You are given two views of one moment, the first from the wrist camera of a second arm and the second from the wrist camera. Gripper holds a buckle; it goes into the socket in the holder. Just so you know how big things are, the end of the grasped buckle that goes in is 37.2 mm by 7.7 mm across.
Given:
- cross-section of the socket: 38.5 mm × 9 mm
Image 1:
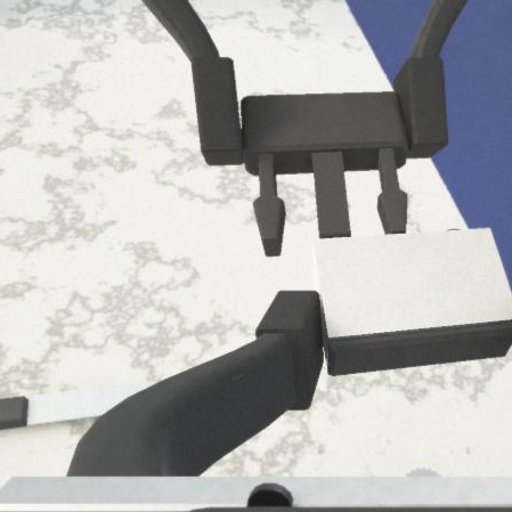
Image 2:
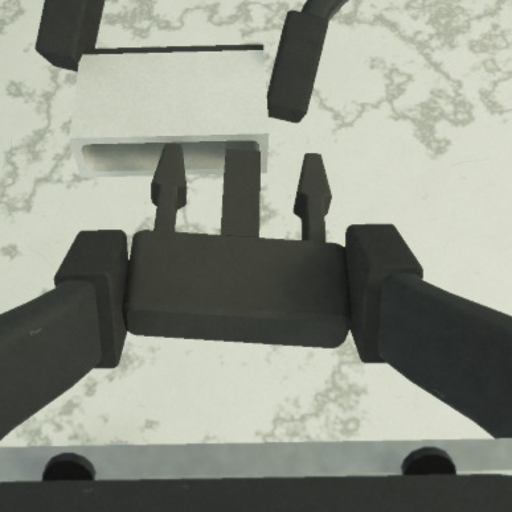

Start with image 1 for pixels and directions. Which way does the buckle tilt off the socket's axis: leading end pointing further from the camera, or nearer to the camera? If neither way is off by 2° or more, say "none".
Further

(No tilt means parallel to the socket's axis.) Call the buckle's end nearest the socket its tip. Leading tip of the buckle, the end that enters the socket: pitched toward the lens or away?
Away

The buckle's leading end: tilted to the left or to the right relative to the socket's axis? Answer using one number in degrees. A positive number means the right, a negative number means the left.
-4.1

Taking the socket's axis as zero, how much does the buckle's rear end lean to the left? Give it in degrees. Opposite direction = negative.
-4.1

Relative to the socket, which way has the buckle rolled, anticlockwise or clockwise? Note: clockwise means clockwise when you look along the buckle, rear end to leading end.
Clockwise

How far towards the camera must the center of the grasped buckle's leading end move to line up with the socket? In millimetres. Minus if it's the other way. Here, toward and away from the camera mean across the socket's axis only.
-4
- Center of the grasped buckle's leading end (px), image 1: [335, 243]
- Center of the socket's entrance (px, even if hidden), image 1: [400, 250]
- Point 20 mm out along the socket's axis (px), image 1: [385, 188]
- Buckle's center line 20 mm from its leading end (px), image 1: [328, 176]
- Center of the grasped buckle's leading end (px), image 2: [242, 161]
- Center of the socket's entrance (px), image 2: [171, 156]
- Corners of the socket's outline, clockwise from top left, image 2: [79, 144], [259, 140], [258, 167], [87, 171]
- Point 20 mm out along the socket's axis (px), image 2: [168, 230]
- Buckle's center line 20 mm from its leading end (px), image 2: [239, 231]
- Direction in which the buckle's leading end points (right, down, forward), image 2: [0.05, -0.81, 0.59]
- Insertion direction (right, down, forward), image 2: [-0.01, -0.86, 0.52]
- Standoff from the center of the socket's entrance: 3 mm
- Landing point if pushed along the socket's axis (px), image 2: [241, 151]
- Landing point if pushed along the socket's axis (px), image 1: [337, 252]

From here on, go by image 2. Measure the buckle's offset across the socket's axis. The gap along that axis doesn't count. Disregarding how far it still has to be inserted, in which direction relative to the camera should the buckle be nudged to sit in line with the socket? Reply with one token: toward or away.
away
